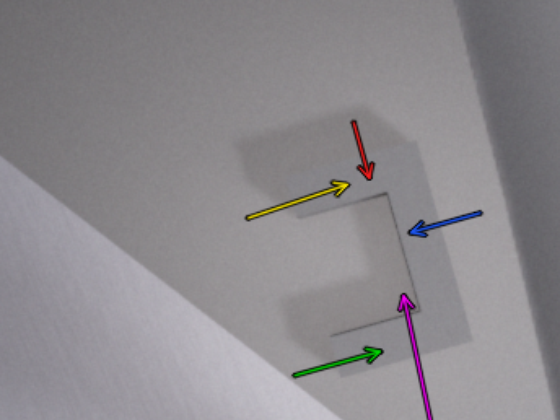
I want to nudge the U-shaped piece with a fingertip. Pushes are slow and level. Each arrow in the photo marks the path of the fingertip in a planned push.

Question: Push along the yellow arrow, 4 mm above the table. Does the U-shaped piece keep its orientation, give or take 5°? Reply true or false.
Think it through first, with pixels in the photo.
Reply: The push goes from (247, 218) to (347, 184).
In the photo, it goes mostly right.
The center of mass is at (392, 255).
The push's line passes above the center of mass.
Pushing right, above the center of mass, turns it clockwise.
Answer: false
